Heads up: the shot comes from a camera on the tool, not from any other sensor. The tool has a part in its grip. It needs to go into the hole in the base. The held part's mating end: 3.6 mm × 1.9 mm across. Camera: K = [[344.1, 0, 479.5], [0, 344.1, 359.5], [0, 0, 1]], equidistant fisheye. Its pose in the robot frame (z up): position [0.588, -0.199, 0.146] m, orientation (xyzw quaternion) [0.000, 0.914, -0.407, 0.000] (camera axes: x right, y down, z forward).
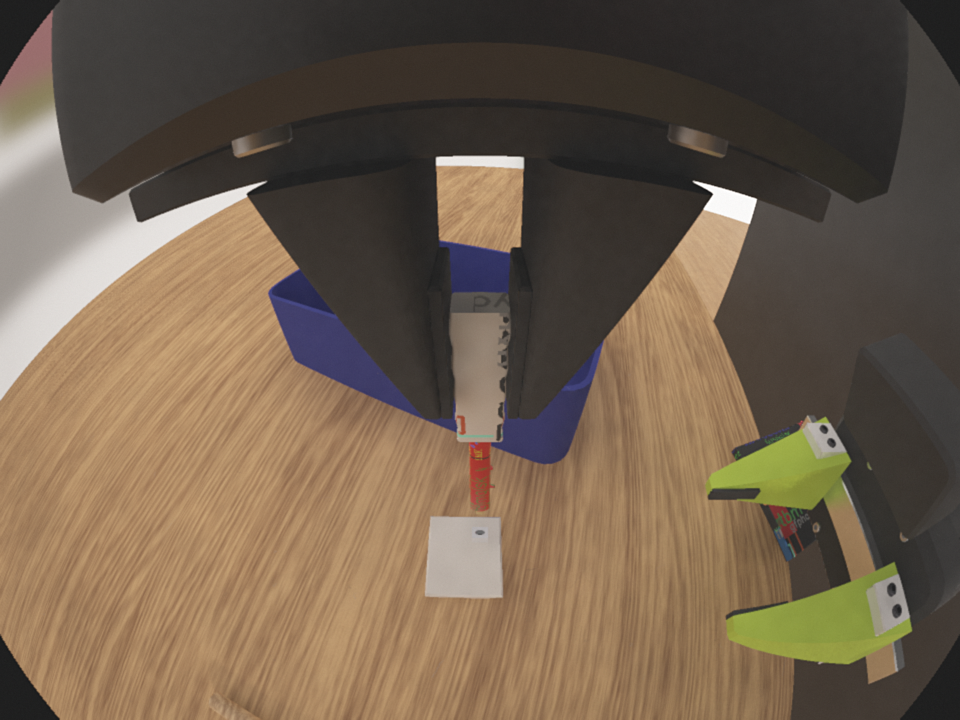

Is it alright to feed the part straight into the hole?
Yes. It's lined up and straight, so push it straight in.

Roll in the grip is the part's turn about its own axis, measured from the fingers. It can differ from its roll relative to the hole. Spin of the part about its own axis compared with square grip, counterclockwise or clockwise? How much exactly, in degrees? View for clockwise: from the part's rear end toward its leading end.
Can't tell exactly from this view: somewhere between 25.0° clockwise and 5.0° counterclockwise. I'd look again from closer, or from another side.

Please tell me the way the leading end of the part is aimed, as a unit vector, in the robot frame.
[0.00, 0.00, -1.00]

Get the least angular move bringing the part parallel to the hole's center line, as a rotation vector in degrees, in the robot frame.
[0, 0, 0]
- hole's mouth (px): (479, 532)
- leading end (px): (479, 512)
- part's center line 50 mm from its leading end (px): (479, 427)
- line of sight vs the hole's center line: 19.3°
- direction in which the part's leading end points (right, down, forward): [0.00, 0.74, 0.67]
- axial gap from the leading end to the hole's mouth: 22 mm
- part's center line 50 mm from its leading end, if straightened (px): (479, 427)
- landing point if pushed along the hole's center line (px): (479, 532)
